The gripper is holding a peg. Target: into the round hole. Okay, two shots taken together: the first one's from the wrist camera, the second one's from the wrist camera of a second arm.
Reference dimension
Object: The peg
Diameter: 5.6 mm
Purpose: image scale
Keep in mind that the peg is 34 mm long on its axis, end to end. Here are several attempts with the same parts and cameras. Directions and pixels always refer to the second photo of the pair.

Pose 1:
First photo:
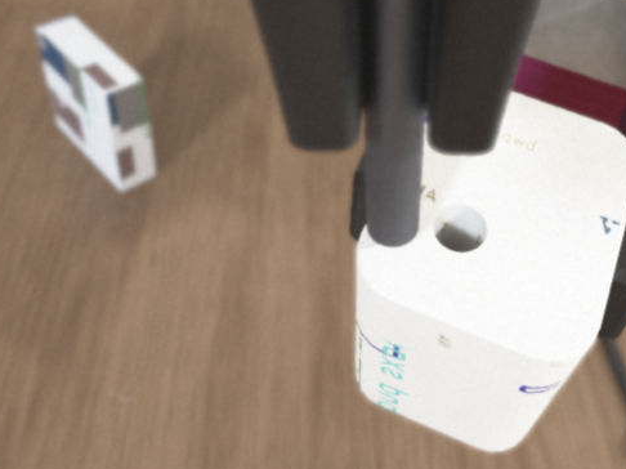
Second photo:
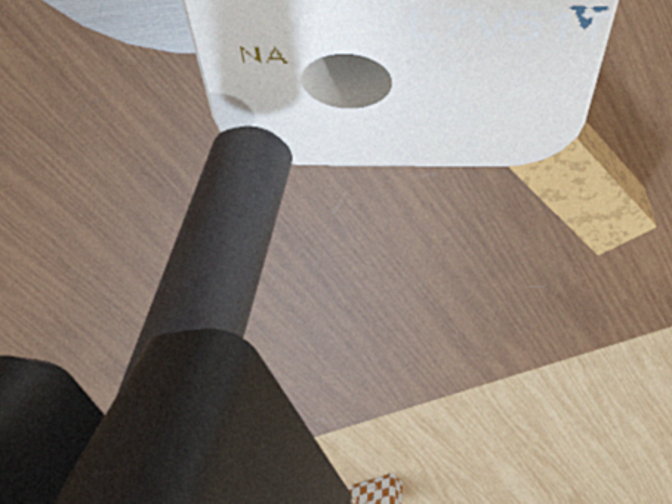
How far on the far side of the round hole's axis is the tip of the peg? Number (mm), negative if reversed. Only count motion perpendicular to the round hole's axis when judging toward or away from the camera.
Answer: 5.5
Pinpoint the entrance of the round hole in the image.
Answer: (347, 82)

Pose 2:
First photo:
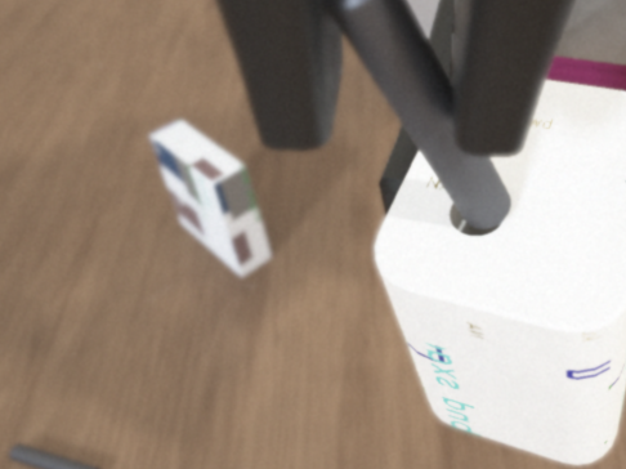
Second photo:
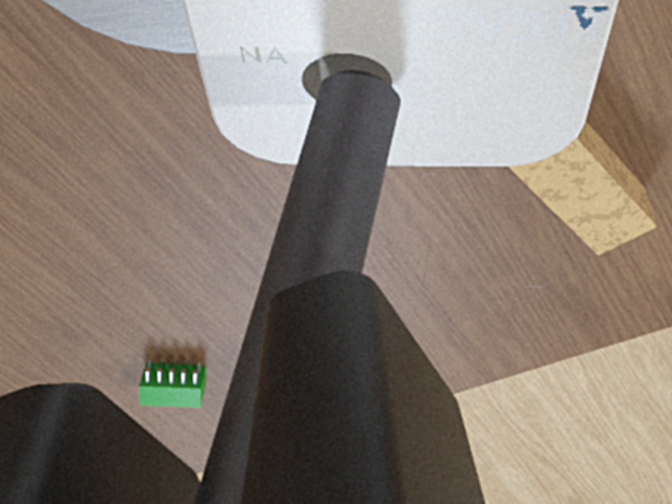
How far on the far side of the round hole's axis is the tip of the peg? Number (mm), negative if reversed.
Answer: -0.5
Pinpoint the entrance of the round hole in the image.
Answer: (347, 82)

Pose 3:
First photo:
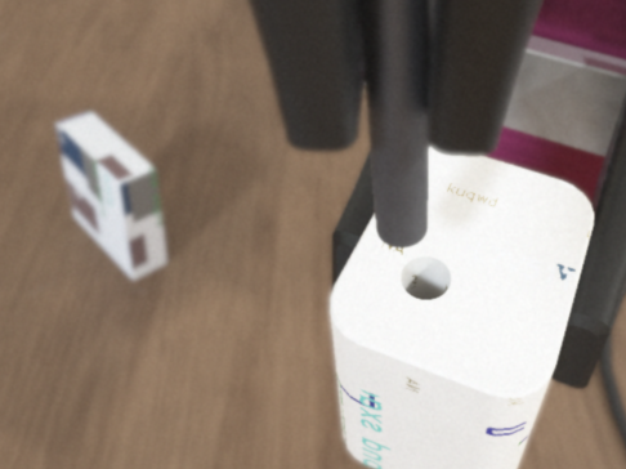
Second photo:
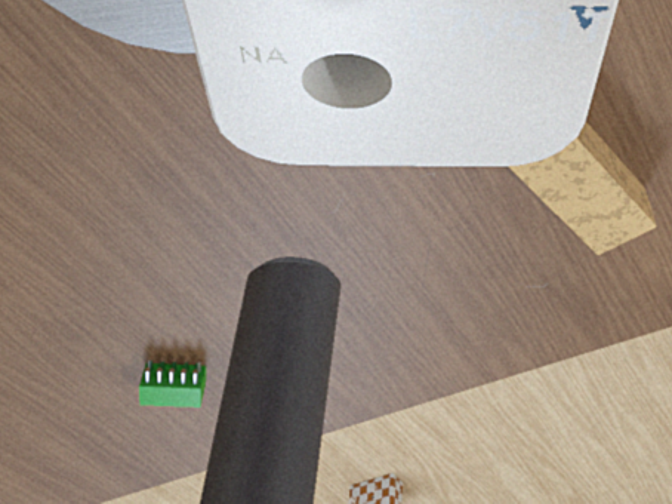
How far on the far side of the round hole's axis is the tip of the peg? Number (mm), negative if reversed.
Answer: 3.2
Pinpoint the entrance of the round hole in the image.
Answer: (347, 82)

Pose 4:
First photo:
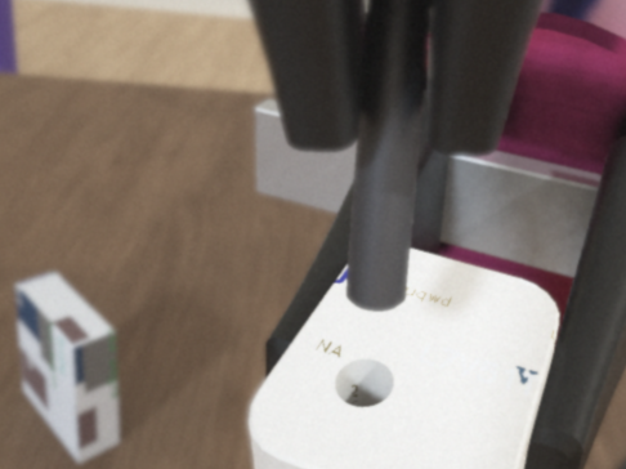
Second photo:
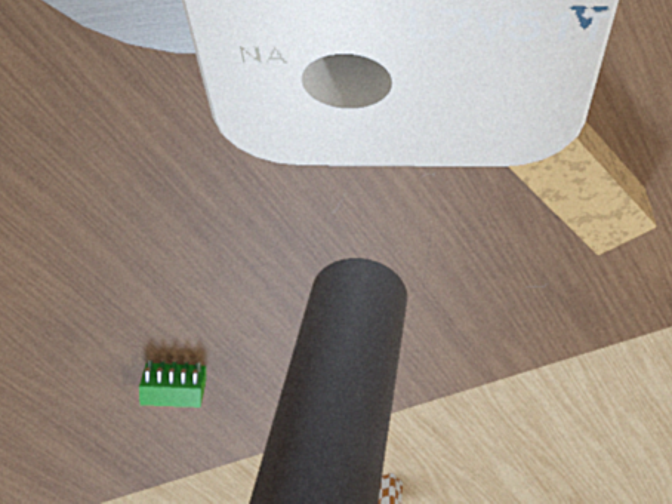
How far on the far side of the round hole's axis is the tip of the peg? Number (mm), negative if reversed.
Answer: 1.5
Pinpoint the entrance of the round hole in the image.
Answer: (347, 82)

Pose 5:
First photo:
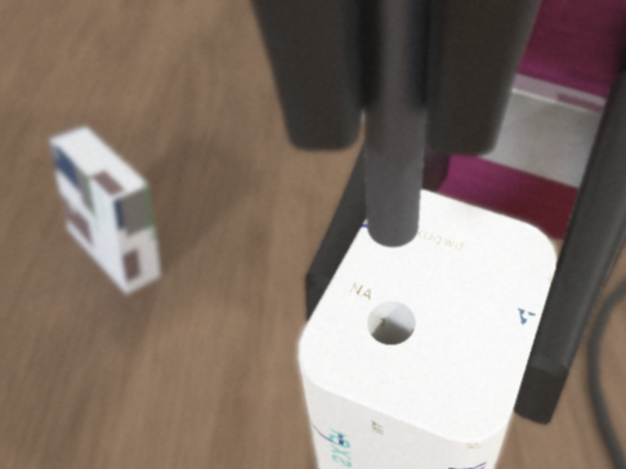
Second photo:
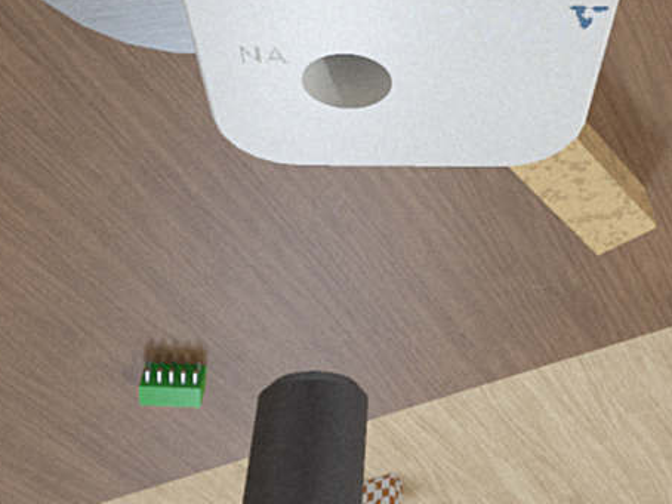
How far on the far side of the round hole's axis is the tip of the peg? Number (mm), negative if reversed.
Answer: 0.0
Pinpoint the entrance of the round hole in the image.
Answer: (347, 82)

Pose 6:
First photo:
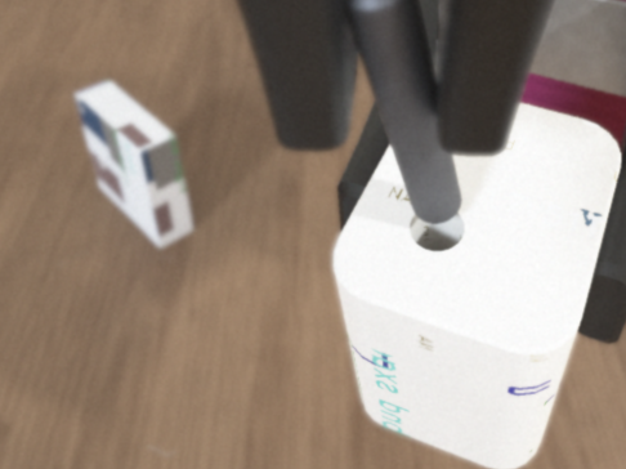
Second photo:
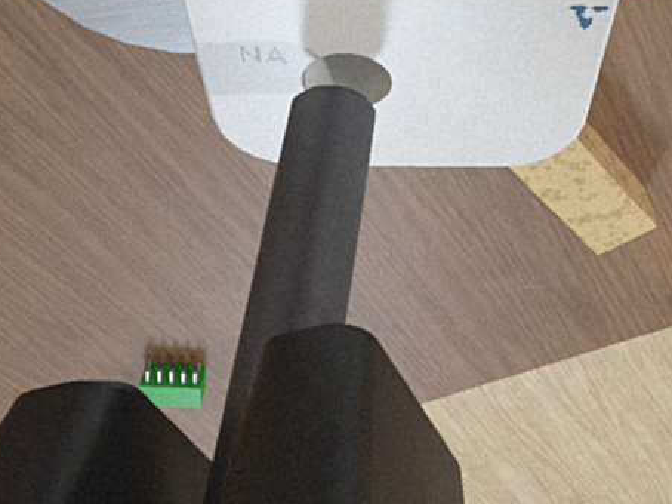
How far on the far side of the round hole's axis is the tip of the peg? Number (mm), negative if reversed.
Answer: -1.3
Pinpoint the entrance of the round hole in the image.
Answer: (347, 82)
